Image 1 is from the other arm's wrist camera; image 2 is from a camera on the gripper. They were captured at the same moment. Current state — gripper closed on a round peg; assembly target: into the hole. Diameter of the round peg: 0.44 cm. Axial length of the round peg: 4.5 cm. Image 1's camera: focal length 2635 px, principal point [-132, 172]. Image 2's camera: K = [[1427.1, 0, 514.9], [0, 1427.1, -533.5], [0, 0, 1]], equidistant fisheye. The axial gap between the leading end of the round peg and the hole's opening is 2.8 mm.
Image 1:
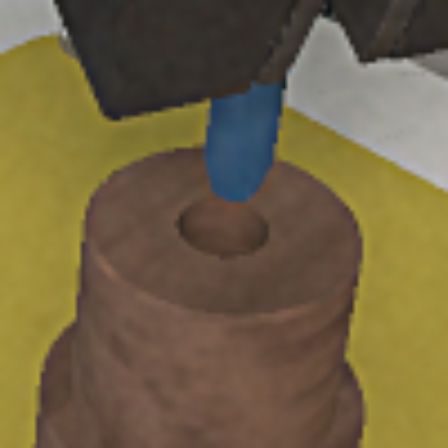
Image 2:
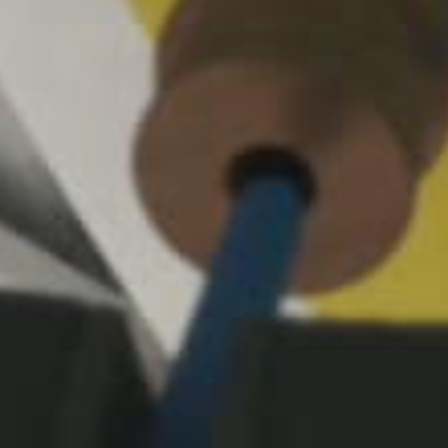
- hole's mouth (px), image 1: [223, 227]
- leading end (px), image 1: [233, 186]
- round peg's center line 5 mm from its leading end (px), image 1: [242, 127]
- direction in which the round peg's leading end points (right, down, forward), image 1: [-0.02, 0.74, 0.67]
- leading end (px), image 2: [274, 198]
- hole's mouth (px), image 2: [270, 184]
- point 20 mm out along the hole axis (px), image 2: [207, 369]
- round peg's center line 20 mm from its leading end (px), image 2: [202, 414]
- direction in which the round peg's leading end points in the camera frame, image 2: [0.02, -0.07, 1.00]
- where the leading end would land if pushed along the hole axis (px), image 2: [281, 177]
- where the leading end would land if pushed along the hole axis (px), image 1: [229, 220]

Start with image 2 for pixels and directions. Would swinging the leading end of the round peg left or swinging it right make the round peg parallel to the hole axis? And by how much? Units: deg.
0 deg

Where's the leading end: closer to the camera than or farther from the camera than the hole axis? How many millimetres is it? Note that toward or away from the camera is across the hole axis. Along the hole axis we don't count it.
closer, 0.7 mm

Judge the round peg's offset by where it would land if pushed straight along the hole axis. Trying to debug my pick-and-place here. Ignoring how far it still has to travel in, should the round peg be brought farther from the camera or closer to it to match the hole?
Farther

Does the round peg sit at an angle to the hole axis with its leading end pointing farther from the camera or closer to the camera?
closer

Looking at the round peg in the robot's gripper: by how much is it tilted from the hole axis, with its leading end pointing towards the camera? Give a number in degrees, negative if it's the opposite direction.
4
